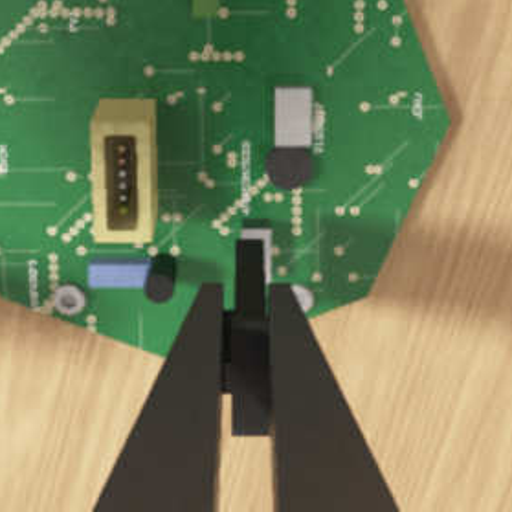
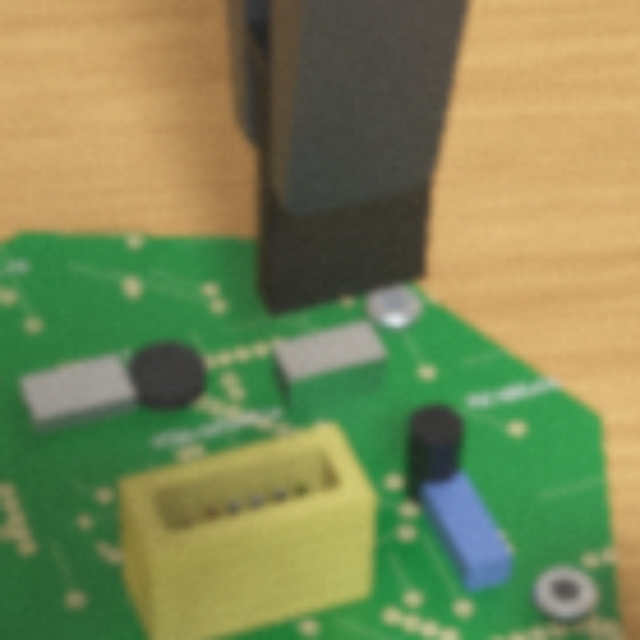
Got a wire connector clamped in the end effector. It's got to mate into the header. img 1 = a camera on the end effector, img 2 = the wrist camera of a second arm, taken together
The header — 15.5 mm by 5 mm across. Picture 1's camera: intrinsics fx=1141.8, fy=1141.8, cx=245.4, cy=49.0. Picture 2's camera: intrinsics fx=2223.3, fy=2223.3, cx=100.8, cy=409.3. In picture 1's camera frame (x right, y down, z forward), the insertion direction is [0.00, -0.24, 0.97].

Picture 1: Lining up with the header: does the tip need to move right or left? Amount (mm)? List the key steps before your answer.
Tip at (249, 282), header at (121, 183)
Gap along the axis ≈ 0.8 mm
Pushed straight in, it lands at (249, 280)
Its miss has a component of 139.6 px right
Scale that way ≈ 6.48 px/mm
Offset = 139.6 / 6.48 = 21.5 mm
=> Left, 21.5 mm
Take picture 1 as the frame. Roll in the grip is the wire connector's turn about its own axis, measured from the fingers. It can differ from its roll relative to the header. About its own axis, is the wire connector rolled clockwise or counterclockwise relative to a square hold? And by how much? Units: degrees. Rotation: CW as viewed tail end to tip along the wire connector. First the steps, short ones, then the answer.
Across its tip, its midline runs from (235, 282) to (264, 282)
Square in the fingers, that would run from (235, 282) to (264, 282)
So it's rolled about 0°
=> 0°
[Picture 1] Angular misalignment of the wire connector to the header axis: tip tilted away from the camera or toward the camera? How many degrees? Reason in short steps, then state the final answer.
Tip at (249, 282)
20 mm back along its center line: (250, 346)
If it were straight, that would be at (250, 346)
The difference has a component of 0.0 px toward the camera
At about 6.57 px/mm, that's 0.0 / 6.57 = 0.0 mm
Its tail end leans asin(0.0 / 20) = 0° that way
=> 0°
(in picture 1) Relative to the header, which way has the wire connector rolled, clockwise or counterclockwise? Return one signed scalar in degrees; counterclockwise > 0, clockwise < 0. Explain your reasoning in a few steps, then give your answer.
Across its tip, its midline runs from (235, 282) to (264, 282)
Matched to the header, that would run from (235, 282) to (264, 282)
So it's rolled about 0°
=> 0
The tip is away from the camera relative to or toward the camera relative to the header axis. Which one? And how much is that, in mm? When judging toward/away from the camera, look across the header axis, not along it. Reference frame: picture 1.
Away, 13.4 mm
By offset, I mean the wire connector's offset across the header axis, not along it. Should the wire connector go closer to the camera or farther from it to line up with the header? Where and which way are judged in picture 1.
Closer
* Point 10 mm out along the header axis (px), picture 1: (114, 208)
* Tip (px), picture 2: (341, 286)
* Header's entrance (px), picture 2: (245, 488)
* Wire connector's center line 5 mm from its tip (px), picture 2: (342, 244)
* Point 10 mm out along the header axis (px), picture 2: (245, 404)
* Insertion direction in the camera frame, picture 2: [0.05, 0.70, 0.71]
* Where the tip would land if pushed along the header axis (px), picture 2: (340, 292)
